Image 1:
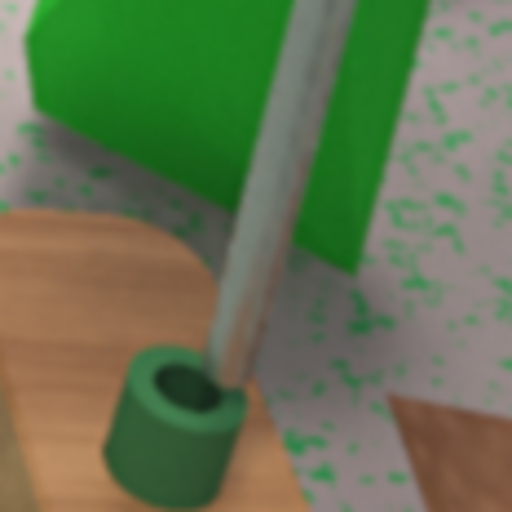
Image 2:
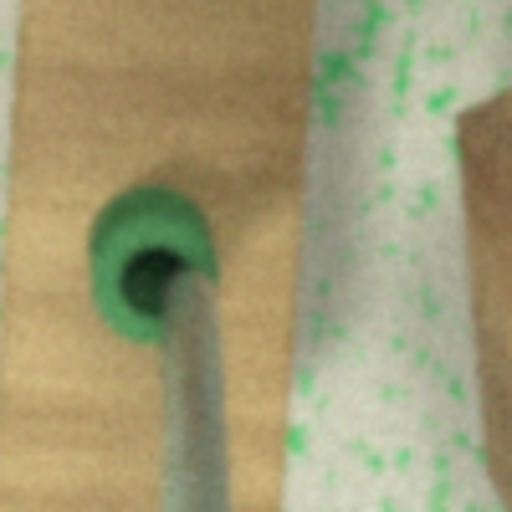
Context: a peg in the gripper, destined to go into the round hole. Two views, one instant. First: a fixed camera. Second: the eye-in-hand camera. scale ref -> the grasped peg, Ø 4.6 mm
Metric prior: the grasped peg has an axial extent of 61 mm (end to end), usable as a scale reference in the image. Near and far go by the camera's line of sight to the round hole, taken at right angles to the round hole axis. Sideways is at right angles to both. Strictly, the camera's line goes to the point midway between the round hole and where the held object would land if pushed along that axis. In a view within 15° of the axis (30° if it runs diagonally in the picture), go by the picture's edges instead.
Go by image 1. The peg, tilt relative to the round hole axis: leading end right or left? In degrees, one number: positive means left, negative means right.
-2
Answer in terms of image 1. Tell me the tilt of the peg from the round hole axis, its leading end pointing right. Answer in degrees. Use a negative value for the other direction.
2
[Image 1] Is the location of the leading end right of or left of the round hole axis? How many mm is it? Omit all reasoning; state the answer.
Right, 2.5 mm
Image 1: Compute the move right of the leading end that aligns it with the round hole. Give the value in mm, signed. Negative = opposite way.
-2.5
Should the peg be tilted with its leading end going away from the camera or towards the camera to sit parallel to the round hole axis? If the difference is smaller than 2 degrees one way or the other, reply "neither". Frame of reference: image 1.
Towards
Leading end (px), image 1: x=226, y=368
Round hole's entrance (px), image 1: x=187, y=388
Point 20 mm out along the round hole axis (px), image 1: x=246, y=210
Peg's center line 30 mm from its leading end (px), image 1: x=298, y=99
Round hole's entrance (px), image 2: x=156, y=281
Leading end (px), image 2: x=191, y=298
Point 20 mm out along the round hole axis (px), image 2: x=171, y=372
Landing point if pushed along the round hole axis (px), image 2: x=188, y=287
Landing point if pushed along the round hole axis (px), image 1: x=218, y=392
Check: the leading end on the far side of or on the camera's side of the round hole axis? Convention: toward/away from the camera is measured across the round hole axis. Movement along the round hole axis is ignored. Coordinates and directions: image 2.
Far side
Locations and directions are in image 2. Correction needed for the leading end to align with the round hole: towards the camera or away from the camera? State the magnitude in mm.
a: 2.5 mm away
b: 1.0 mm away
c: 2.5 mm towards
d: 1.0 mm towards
d
